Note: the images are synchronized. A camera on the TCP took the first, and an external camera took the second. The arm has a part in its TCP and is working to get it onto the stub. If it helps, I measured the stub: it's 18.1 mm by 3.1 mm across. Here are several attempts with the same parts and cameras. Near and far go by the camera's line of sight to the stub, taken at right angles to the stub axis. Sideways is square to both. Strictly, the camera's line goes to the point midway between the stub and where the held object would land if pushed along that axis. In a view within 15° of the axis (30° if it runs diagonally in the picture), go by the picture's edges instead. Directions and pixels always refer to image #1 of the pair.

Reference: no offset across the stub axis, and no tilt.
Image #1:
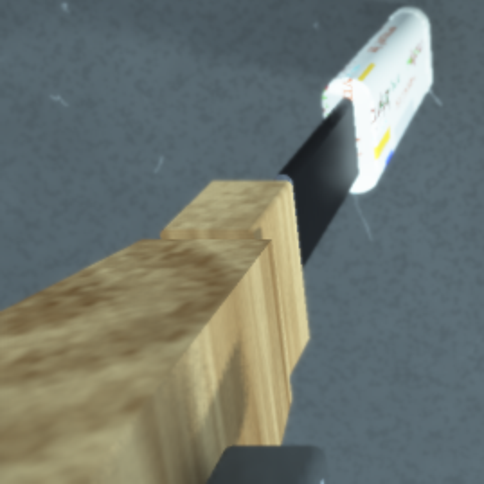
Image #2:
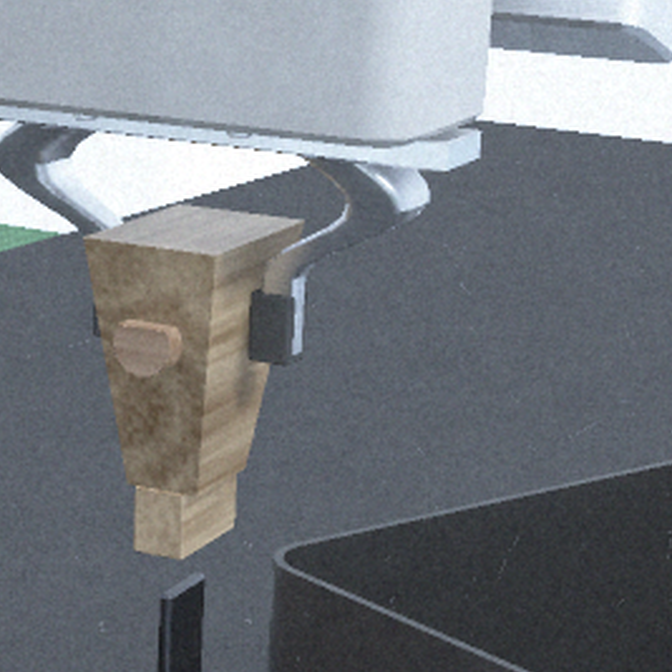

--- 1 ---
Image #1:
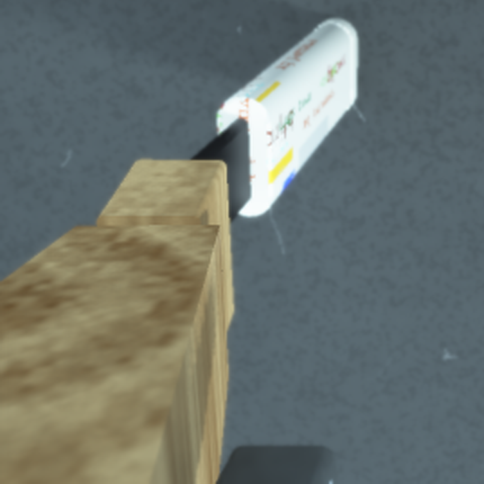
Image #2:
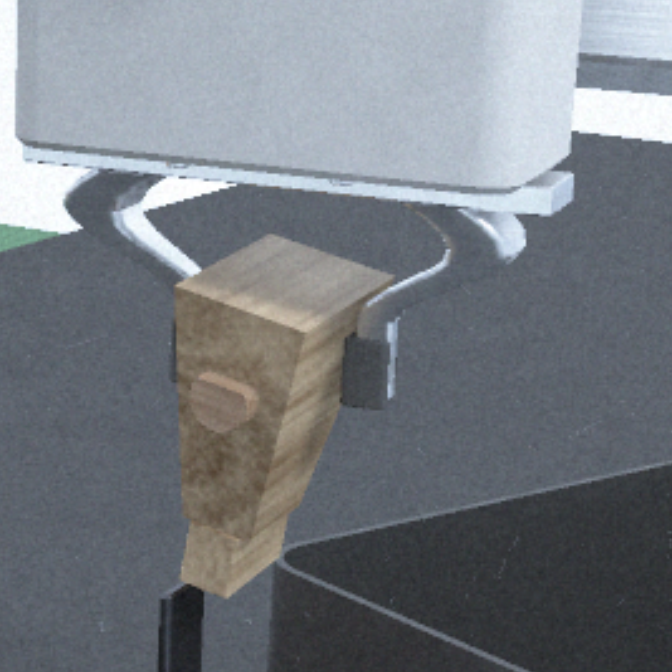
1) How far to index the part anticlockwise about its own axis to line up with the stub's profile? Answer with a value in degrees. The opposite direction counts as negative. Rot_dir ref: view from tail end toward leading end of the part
1.2
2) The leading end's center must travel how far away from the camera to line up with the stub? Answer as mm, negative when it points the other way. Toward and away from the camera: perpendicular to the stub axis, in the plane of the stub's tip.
10
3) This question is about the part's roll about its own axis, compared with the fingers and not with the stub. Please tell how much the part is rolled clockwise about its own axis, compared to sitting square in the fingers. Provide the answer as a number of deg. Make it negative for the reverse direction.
6.6
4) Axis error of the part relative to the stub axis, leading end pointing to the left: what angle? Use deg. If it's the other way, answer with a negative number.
11.1
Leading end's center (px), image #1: (187, 240)

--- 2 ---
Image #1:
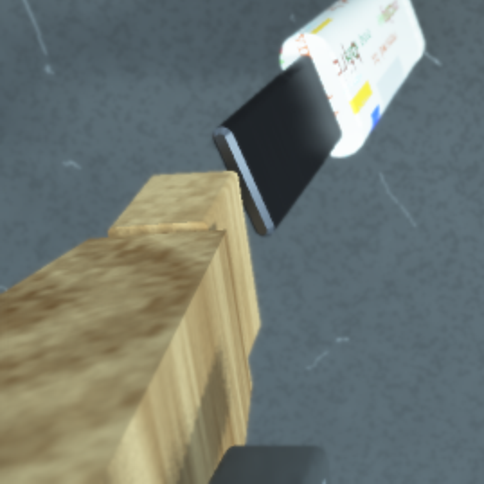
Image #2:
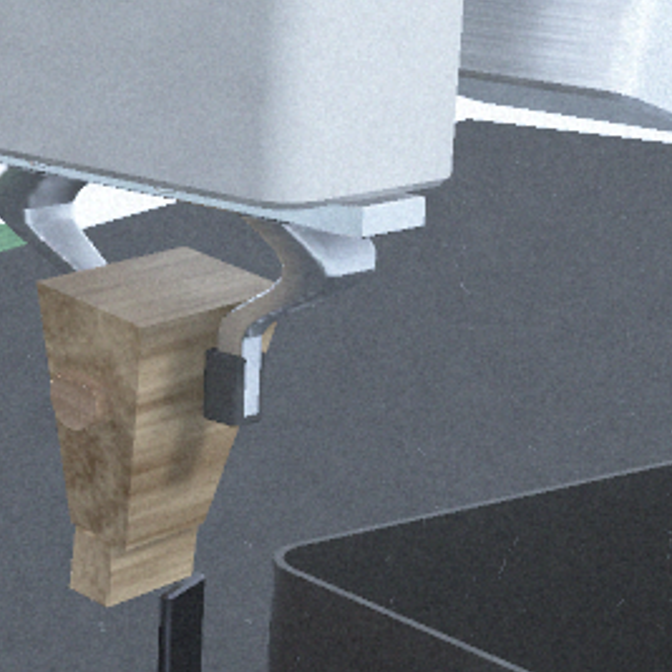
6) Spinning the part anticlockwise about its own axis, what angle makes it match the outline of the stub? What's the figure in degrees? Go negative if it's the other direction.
16.4
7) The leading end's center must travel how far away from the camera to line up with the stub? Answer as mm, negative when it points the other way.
-11
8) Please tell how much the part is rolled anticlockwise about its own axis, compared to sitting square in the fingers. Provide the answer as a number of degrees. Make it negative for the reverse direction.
-0.1
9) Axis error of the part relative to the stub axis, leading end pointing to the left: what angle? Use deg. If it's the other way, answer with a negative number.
7.0
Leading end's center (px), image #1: (208, 254)
